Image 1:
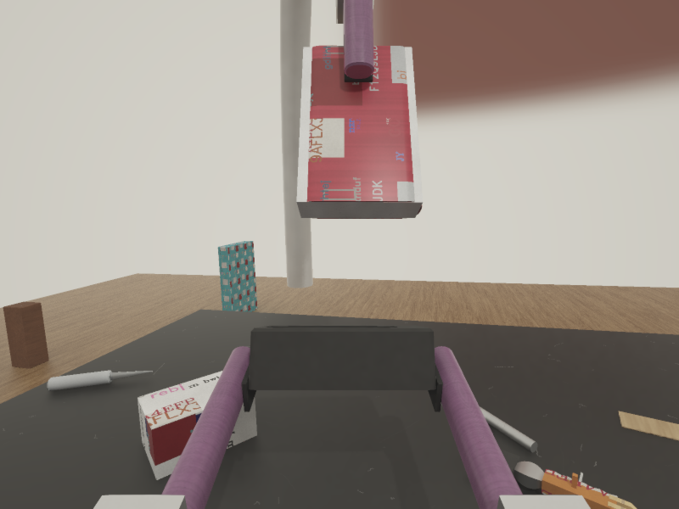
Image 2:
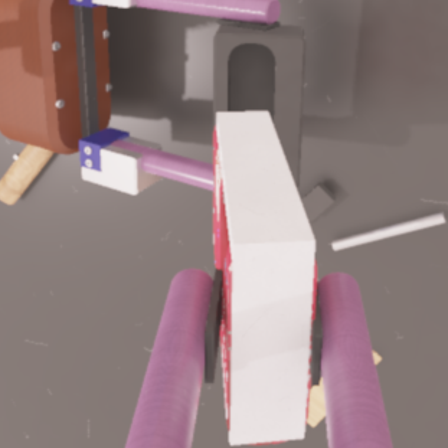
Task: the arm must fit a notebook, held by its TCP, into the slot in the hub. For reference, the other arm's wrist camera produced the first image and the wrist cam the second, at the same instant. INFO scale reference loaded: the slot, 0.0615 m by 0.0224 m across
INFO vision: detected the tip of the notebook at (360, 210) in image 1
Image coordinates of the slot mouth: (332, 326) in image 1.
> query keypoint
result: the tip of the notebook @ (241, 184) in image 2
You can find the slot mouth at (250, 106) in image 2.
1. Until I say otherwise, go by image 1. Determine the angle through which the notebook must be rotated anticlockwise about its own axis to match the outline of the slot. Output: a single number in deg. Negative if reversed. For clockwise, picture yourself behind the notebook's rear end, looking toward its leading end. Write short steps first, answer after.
Across its leading end, its midline runs from (299, 210) to (420, 210)
Matched to the slot, that would run from (299, 210) to (420, 210)
So it's rolled about 0°
Answer: 0
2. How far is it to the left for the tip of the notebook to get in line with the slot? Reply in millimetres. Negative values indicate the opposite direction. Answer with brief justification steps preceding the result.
Leading end at (360, 210), slot at (332, 326)
Gap along the axis ≈ 56.8 mm
Pushed straight in, it lands at (361, 326)
Its miss has a component of 28.8 px to the right
Scale that way ≈ 2.12 px/mm
Offset = 28.8 / 2.12 = 13.6 mm
Answer: 13.6
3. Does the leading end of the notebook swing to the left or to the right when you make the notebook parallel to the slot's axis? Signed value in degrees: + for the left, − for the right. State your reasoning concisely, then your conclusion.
Leading end at (360, 210)
50 mm back along its center line: (358, 125)
If it were straight, that would be at (359, 117)
The difference has a component of 0.1 px to the left
At about 1.88 px/mm, that's 0.1 / 1.88 = 0.1 mm
Its rear end leans asin(0.1 / 50) = 0° that way
Answer: 0
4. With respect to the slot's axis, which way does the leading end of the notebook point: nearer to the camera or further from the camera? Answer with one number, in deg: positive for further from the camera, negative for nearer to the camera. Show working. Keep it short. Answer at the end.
Leading end at (360, 210)
50 mm back along its center line: (358, 125)
If it were straight, that would be at (359, 117)
The difference has a component of 6.6 px further from the camera
At about 0.98 px/mm, that's 6.6 / 0.98 = 6.7 mm
Its rear end leans asin(6.7 / 50) = 8° that way, so its leading end points nearer to the camera
Answer: -8
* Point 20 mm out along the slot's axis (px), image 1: (332, 284)
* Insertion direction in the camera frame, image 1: [0.00, 0.98, -0.17]
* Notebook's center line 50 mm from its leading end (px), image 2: (253, 254)
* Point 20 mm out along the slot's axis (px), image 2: (248, 120)
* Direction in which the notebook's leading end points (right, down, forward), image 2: [-0.14, -0.29, 0.95]
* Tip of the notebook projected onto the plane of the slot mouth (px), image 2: (247, 132)
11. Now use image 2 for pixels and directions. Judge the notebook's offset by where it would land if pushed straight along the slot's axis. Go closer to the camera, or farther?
Closer.
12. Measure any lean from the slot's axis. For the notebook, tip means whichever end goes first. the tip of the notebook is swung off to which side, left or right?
left
